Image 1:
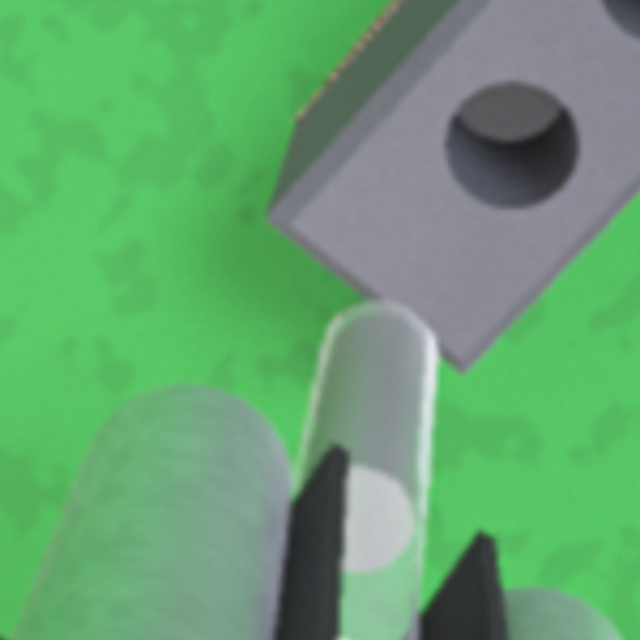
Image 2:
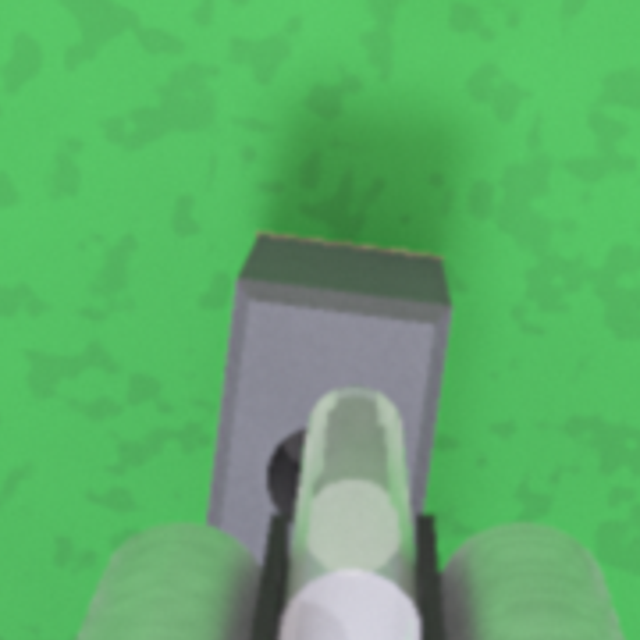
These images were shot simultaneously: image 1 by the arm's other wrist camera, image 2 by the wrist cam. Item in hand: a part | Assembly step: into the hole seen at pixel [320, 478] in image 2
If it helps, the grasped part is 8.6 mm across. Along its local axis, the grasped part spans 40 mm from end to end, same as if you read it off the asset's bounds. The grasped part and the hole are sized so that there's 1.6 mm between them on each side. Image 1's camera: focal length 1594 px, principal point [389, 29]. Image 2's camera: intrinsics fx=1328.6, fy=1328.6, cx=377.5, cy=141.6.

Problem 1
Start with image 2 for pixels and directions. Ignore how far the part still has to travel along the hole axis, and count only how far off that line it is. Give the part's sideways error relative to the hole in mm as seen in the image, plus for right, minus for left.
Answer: +3 mm
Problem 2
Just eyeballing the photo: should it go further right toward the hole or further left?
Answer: It should go further left.
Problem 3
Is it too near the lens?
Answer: Yes
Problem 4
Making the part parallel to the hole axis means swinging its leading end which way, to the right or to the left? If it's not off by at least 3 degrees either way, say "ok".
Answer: ok
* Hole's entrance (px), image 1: [512, 146]
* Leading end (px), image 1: [380, 348]
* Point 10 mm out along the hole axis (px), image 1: [515, 188]
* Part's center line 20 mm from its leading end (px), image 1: [359, 493]
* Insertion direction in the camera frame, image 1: [0.05, -0.27, 0.96]
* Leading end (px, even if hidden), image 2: [355, 429]
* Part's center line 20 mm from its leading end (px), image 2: [353, 512]
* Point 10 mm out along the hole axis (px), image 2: [315, 514]
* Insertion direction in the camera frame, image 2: [0.00, -0.11, 0.99]
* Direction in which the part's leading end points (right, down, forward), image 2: [-0.01, -0.10, 0.99]
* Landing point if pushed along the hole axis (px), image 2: [358, 364]
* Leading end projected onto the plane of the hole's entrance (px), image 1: [393, 235]
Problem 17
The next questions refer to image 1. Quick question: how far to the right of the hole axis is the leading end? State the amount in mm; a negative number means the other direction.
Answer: -10
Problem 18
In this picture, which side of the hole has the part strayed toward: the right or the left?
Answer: It has strayed toward the left.
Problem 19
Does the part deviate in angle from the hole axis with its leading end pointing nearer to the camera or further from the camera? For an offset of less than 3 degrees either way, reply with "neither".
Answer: neither
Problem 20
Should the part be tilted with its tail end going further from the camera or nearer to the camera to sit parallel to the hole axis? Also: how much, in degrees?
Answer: 0.0 degrees
